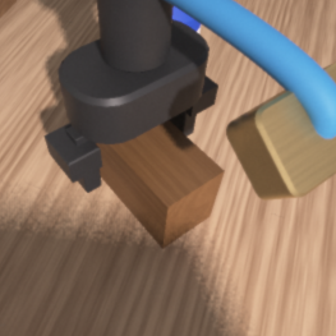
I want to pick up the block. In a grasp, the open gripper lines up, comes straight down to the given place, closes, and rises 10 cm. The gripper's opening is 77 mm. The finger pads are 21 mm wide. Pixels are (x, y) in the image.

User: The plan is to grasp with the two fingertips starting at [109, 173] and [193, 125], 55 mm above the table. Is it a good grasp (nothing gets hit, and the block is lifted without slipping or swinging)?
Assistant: Yes
